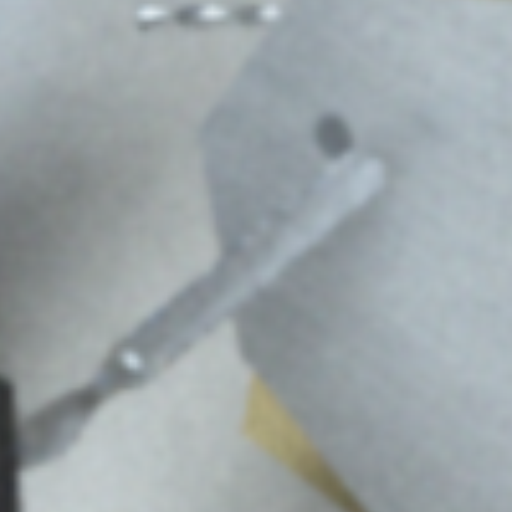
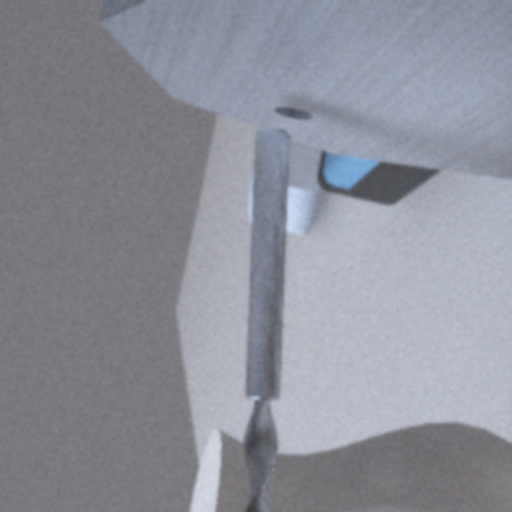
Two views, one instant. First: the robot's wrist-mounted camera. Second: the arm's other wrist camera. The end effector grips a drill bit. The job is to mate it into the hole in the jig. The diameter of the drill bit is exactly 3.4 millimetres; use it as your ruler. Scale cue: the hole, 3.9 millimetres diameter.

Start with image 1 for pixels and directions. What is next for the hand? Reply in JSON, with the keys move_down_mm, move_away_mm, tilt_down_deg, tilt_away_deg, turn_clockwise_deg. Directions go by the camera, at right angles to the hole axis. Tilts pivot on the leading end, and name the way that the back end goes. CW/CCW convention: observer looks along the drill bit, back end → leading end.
{"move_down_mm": -3.2, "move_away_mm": 5.3, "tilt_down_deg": -6, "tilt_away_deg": -6, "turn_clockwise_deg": 0}
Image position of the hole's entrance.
(333, 137)
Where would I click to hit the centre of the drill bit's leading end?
(367, 167)
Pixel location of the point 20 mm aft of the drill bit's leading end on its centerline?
(182, 322)
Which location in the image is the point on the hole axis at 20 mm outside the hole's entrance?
(154, 251)
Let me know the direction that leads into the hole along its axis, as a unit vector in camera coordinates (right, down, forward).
[0.75, -0.45, 0.49]
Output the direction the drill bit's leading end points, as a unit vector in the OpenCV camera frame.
[0.73, -0.56, 0.39]
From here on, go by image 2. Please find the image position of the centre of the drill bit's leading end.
(272, 131)
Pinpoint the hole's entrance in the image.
(294, 113)
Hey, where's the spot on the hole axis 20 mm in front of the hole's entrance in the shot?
(257, 309)
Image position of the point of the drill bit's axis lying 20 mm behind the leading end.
(264, 341)
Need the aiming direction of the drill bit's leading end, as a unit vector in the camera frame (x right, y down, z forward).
[0.04, -1.00, -0.04]
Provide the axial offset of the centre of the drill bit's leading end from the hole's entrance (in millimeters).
3.6
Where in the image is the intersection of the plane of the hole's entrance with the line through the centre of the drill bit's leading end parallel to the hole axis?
(279, 94)
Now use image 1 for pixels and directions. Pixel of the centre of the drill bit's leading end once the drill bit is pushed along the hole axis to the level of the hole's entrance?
(396, 147)
